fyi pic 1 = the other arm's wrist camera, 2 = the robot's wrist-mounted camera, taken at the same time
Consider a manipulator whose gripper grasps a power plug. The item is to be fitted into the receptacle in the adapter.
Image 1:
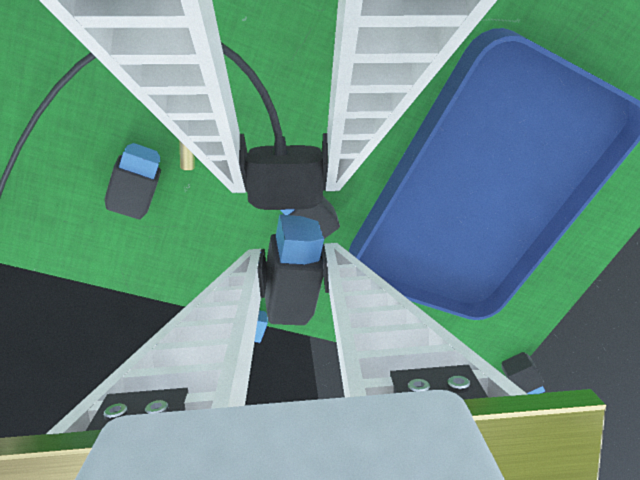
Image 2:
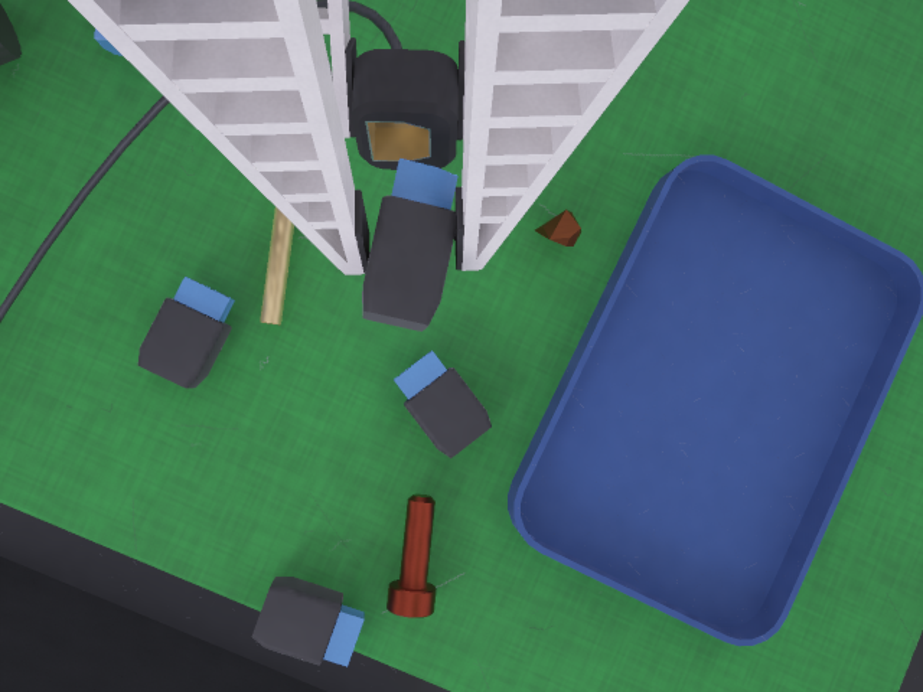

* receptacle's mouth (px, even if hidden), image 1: [281, 198]
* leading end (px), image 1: [301, 228]
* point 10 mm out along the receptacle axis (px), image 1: [282, 224]
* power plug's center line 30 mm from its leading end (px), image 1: [288, 293]
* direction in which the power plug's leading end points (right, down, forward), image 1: [0.19, -0.84, -0.50]
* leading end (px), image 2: [426, 175]
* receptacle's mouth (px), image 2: [399, 142]
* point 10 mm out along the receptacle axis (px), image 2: [398, 178]
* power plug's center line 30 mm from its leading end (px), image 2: [400, 293]
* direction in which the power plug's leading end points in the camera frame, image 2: [0.20, -0.98, 0.08]
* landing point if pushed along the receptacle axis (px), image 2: [427, 137]
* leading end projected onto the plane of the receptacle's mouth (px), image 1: [301, 200]
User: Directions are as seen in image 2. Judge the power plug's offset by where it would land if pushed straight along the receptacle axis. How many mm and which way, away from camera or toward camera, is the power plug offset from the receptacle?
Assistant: 3.2 mm toward the camera.
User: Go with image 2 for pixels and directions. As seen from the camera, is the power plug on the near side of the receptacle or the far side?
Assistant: near
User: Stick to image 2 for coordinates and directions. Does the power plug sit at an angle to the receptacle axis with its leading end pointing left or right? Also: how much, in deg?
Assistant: right, 10°
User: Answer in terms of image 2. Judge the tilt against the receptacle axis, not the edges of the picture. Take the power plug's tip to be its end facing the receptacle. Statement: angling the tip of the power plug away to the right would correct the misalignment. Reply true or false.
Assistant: false
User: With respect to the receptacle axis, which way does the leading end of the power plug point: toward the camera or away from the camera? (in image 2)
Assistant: toward
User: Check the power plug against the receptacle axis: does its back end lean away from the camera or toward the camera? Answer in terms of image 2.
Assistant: away
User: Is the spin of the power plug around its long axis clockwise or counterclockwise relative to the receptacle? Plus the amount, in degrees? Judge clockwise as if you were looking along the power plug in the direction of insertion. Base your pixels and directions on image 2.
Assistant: clockwise, 8°
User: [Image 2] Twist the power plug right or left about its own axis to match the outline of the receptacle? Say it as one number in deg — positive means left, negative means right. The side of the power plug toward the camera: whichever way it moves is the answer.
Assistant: +8
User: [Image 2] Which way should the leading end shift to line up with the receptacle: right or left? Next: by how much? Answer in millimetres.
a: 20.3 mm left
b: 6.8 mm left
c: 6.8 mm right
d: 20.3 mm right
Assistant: b
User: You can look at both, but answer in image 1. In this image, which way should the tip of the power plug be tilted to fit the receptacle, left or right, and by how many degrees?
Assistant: Left, 11 degrees
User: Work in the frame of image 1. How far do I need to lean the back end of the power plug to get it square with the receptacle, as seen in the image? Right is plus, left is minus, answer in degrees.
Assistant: 11°
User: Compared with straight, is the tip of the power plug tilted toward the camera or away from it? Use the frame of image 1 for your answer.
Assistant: The tip is tilted 11° toward the camera.
